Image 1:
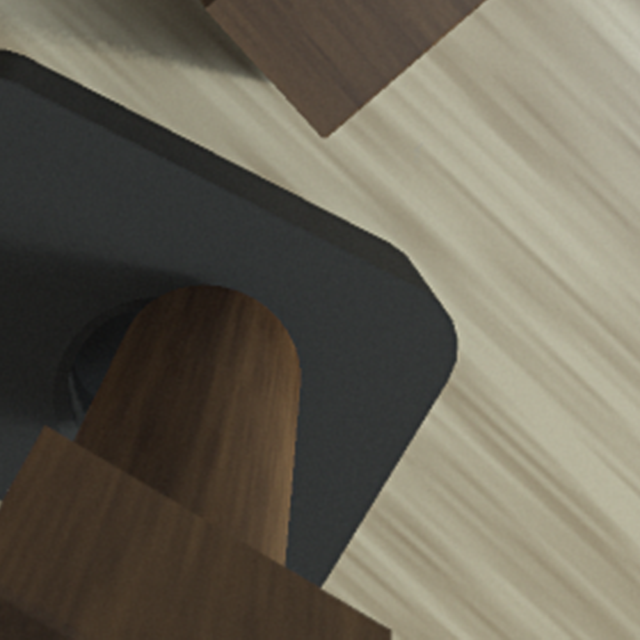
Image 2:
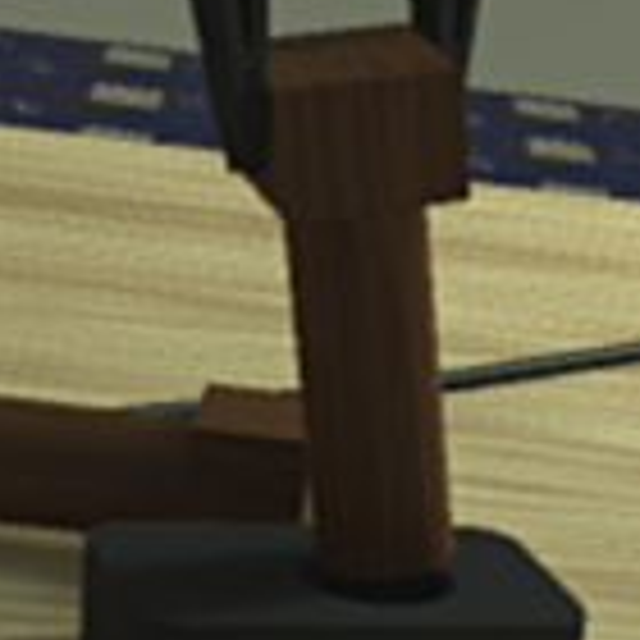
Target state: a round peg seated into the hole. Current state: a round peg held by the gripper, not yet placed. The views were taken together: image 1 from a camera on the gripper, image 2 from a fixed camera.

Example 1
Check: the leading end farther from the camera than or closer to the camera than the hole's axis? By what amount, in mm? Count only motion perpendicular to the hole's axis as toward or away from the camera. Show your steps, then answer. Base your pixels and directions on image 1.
Image 1: leading end at (208, 373), hole at (158, 396)
Image 2: leading end at (385, 551), hole at (375, 577)
Let g be the gap along the axis, d the offset away from image 1's camera, and s the offset to the right in image 1
s ≈ 7.4 mm
In image 1 it looks -2.3 mm out along the axis: 0.43 g + 0.9 d - 0.04 s = -2.3
In image 2 it looks 5.0 mm out along the axis: 0.95 g - 0.19 d + 0.26 s = 5.0
Solving: g = 2.5 mm, d = -3.4 mm
=> Closer, 3.4 mm
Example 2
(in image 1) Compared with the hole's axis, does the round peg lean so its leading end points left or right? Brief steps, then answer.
Leading end at (208, 373)
50 mm back along its center line: (156, 560)
If it were straight, that would be at (251, 587)
The difference has a component of 90.2 px left
At about 10.09 px/mm, that's 90.2 / 10.09 = 8.9 mm
Its tail end leans asin(8.9 / 50) = 10° that way, so its leading end points right
=> Right
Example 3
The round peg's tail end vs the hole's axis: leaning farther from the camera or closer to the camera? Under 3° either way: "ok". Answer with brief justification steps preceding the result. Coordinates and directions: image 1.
Leading end at (208, 373)
50 mm back along its center line: (156, 560)
If it were straight, that would be at (251, 587)
The difference has a component of 35.5 px closer to the camera
At about 9.14 px/mm, that's 35.5 / 9.14 = 3.9 mm
Its tail end leans asin(3.9 / 50) = 4° that way, so its leading end points farther from the camera
=> Closer
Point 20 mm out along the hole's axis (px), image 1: (165, 467)
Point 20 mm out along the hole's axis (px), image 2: (385, 472)
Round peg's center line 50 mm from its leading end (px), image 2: (362, 291)
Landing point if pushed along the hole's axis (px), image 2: (384, 564)
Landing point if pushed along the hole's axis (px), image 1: (206, 365)
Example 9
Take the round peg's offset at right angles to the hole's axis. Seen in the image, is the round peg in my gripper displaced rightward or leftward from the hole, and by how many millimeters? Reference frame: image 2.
Rightward, 1.4 mm
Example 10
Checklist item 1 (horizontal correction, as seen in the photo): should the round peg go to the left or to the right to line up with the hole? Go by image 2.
Left
